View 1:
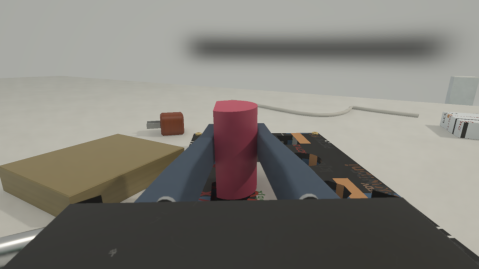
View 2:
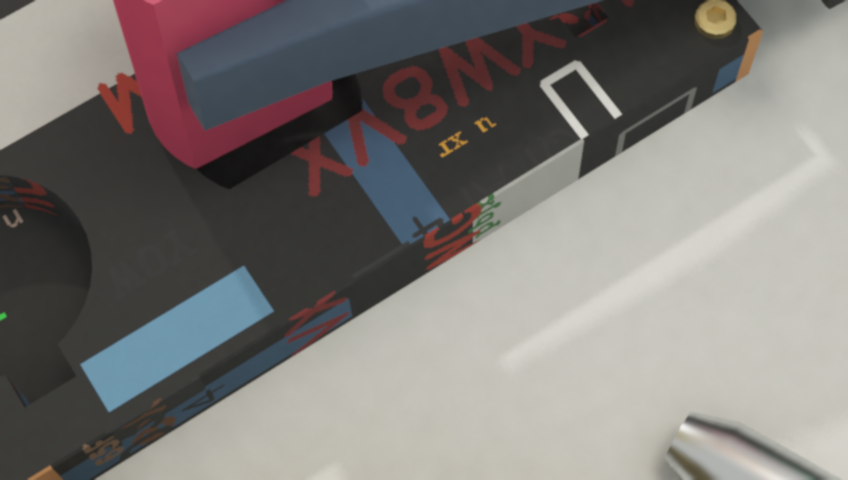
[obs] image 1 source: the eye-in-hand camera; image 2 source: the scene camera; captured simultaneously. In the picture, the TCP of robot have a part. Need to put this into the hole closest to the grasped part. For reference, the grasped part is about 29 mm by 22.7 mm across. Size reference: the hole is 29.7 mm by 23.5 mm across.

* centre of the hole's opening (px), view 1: (225, 191)
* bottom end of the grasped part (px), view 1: (232, 185)
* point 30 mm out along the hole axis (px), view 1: (225, 142)
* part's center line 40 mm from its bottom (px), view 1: (230, 120)
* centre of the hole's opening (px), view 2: (267, 108)
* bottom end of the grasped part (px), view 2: (238, 92)
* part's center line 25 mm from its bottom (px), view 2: (224, 9)
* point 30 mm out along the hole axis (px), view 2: (242, 9)
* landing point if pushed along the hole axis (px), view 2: (240, 99)
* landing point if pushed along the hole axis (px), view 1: (232, 189)
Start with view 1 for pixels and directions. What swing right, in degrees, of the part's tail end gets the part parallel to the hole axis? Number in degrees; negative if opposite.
1
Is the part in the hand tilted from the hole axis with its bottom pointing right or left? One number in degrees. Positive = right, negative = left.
1
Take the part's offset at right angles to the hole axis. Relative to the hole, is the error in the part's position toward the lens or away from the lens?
Away from the lens
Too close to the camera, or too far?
Too far.
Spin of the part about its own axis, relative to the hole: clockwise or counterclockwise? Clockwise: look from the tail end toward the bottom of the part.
clockwise
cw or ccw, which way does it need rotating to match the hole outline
ccw
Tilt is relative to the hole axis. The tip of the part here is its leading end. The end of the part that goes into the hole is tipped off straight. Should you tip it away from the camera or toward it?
toward
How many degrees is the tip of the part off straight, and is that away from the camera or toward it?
2°, away from the camera
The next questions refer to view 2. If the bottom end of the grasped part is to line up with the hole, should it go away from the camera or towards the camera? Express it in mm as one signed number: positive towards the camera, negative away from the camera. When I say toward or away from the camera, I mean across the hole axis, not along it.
2.8
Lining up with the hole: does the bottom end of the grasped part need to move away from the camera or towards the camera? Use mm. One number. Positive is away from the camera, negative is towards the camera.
-2.8
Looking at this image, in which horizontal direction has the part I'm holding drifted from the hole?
To the left.
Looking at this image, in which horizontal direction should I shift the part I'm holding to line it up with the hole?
To the right.
